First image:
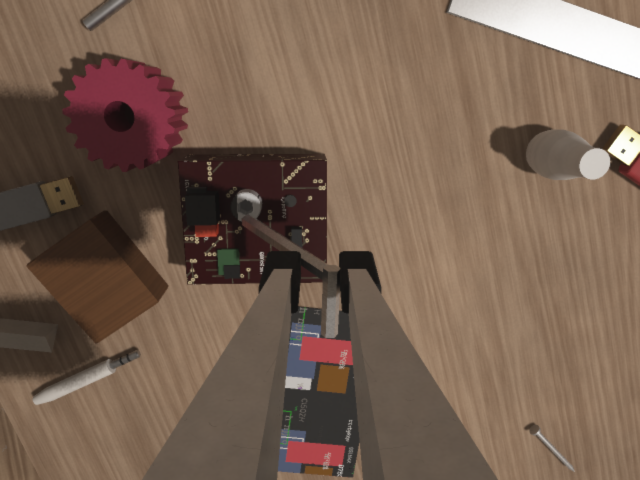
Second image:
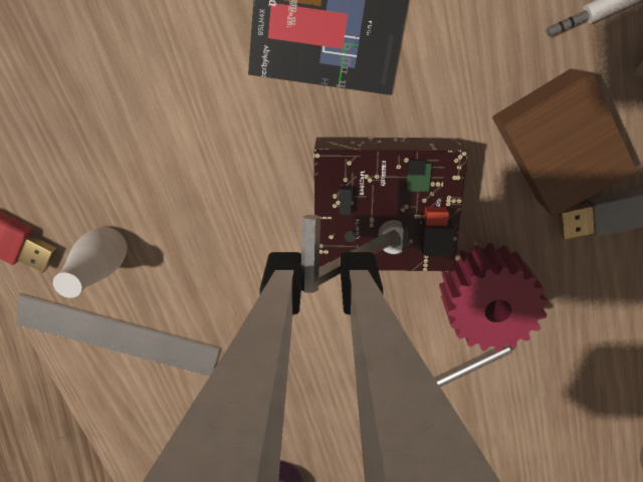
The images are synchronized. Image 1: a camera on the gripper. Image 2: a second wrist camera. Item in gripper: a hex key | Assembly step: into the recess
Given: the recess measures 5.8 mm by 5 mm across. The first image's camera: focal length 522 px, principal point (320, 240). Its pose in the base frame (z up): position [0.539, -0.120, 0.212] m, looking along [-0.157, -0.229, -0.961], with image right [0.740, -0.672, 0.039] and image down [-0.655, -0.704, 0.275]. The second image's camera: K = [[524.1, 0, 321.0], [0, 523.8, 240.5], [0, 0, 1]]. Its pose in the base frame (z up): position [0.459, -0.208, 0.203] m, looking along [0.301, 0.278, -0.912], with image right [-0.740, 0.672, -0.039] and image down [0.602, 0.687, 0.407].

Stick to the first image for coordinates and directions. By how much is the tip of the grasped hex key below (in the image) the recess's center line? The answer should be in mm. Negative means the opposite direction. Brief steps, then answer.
Leading end at (246, 220), recess at (245, 207)
Gap along the axis ≈ 4.0 mm
Pushed straight in, it lands at (247, 217)
Its miss has a component of 10.2 px toward the bottom of the picture
Scale that way ≈ 2.71 px/mm
Offset = 10.2 / 2.71 = 3.8 mm
Answer: +3.8

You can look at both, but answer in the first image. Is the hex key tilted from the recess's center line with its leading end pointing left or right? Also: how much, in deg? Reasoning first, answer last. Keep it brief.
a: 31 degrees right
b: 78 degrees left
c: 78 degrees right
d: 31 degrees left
Leading end at (246, 220)
50 mm back along its center line: (326, 272)
If it were straight, that would be at (228, 265)
The difference has a component of 96.1 px right
At about 3.7 px/mm, that's 96.1 / 3.7 = 26.0 mm
Its tail end leans asin(26.0 / 50) = 31° that way, so its leading end points left
Answer: d

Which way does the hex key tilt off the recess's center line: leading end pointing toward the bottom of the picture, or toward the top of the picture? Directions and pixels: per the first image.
Up
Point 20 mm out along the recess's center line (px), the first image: (239, 220)
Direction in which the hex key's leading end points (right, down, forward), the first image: [-0.55, -0.32, 0.77]
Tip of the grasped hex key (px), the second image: (394, 235)
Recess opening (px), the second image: (394, 240)
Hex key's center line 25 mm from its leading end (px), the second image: (359, 254)
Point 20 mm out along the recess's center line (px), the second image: (399, 265)
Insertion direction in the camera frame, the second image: [0.04, -0.41, 0.91]
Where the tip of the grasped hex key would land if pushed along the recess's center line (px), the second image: (393, 231)
